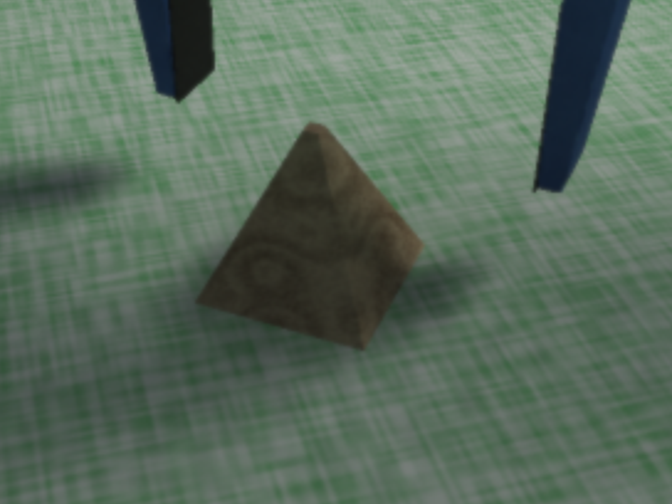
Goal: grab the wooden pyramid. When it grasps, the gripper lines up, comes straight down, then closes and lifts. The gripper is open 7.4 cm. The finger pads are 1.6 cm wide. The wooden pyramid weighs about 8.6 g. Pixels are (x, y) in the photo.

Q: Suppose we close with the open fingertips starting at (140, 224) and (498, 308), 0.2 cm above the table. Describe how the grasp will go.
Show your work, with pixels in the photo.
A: Way in: clear.
The fingers overlap it by 3.1 cm from their tips.
Width at the pads: 3.2 cm
Once gripped, the pads press on it about 25° from head-on.
Weight: about 8.6 g
Center of mass: (313, 236), 0.0 cm horizontally from the middle of where it's gripped
The pads can hold that.
Answer: It's held firmly, and lifts cleanly.
